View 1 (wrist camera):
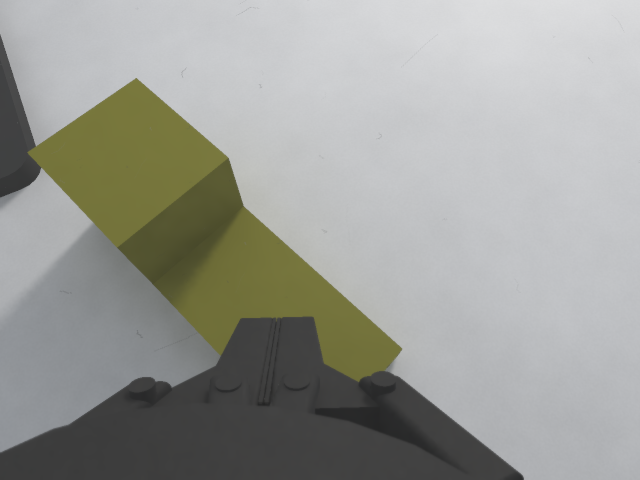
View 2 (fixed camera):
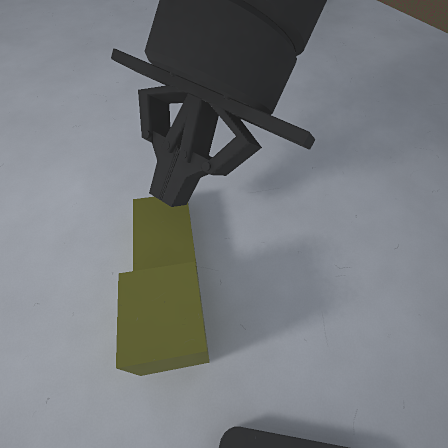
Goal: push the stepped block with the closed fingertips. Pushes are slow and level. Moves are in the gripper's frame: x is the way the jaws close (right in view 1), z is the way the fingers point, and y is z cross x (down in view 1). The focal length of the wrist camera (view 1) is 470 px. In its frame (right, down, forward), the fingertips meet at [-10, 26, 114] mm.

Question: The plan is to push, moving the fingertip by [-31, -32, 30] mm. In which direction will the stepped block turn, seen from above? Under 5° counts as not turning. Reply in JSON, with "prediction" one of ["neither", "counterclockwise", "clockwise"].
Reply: {"prediction": "neither"}

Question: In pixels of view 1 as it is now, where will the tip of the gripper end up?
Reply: [170, 194]

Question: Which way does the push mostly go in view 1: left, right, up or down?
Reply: up

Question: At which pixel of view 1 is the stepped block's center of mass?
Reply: [196, 239]
